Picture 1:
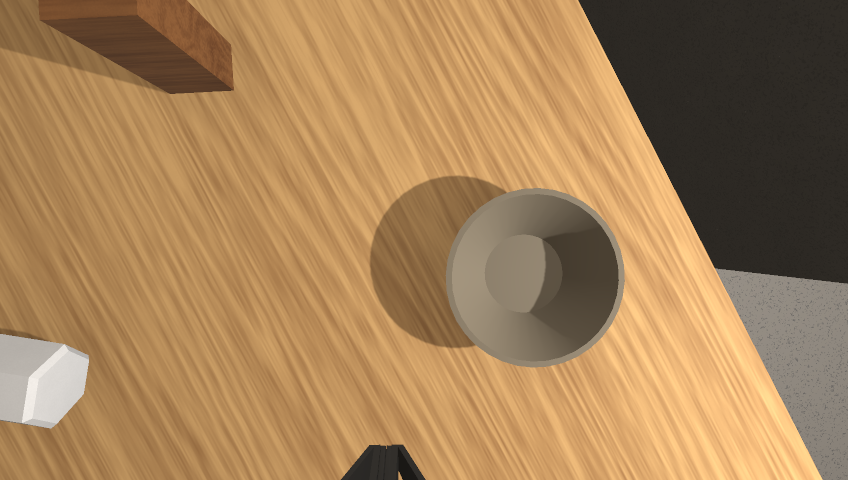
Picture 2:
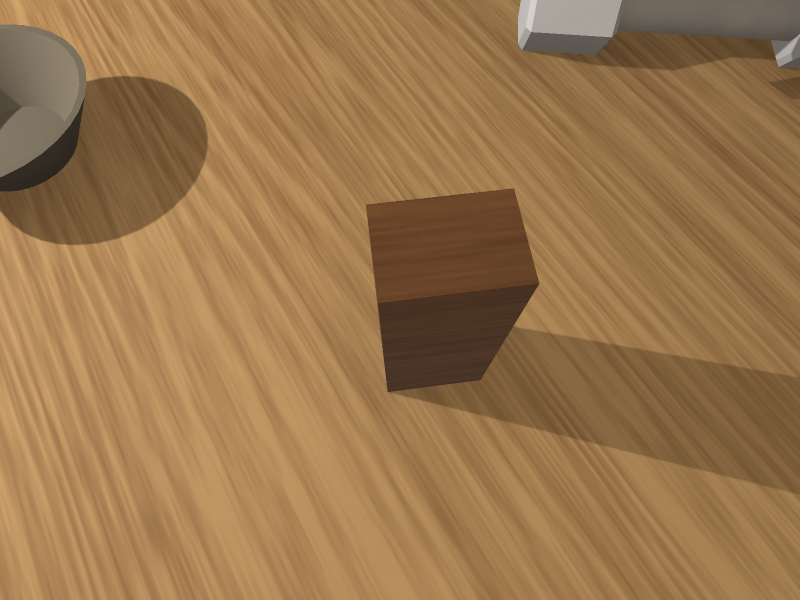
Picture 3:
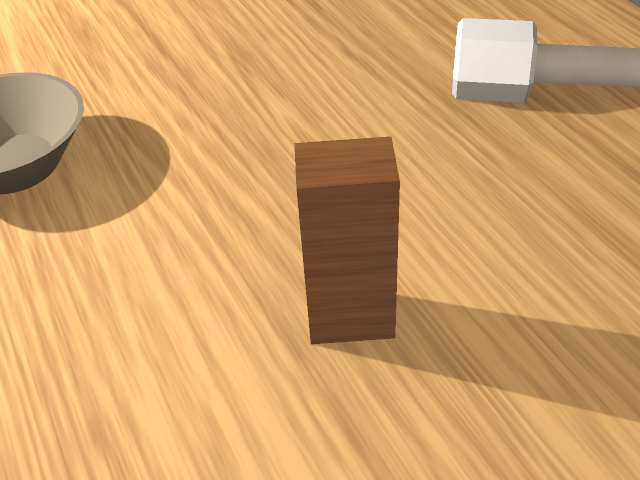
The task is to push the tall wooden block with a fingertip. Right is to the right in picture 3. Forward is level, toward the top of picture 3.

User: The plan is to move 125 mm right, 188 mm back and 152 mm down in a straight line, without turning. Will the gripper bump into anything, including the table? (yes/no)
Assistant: yes
